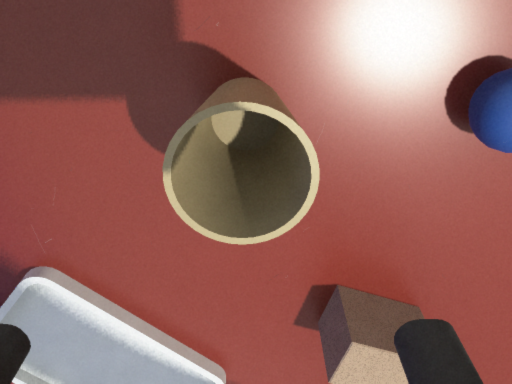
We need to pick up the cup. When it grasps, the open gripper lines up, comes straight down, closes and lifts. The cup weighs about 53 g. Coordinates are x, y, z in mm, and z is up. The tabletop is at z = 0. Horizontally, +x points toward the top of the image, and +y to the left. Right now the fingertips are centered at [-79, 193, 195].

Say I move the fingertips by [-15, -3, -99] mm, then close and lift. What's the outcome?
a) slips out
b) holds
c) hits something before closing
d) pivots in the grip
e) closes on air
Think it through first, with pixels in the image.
Open fingertips: [151, 189] and [331, 187]
Their height above the table: 96 mm
Way in: clear.
Between the pads: nothing. They close 7 mm short of it.
Answer: e

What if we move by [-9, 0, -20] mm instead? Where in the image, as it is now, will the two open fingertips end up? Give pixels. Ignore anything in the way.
[75, 304] and [366, 301]

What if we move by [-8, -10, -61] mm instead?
[148, 221] and [371, 218]

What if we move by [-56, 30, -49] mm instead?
[44, 352] and [252, 350]

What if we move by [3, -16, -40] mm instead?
[149, 227] and [413, 224]
